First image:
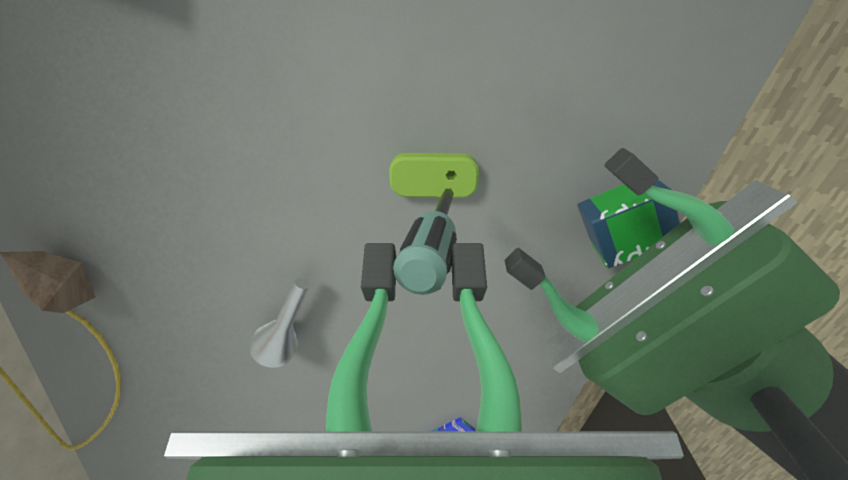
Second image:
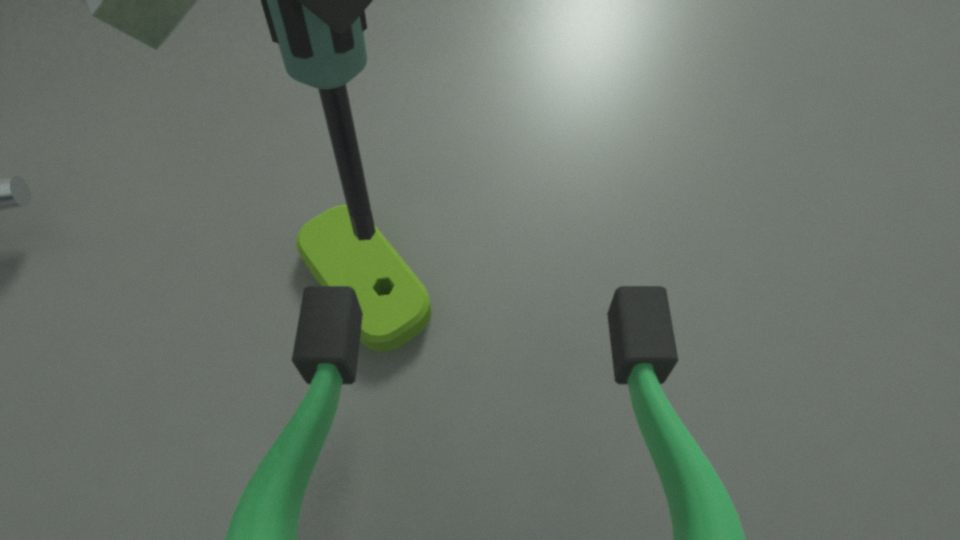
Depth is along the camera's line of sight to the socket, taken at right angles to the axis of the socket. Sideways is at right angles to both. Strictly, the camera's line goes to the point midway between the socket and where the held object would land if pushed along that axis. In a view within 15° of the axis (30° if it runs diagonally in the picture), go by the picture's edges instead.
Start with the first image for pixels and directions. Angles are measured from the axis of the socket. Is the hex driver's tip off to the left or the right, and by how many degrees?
The right, 6°
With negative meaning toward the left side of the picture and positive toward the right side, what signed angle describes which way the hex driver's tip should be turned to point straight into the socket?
-6°
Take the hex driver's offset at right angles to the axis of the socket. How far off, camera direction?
1.0 mm too close to the camera.
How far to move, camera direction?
1.0 mm away from the camera.
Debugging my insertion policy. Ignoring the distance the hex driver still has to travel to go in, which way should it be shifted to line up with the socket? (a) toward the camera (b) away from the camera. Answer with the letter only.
b
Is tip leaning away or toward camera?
away
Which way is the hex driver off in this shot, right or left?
It's off to the left.
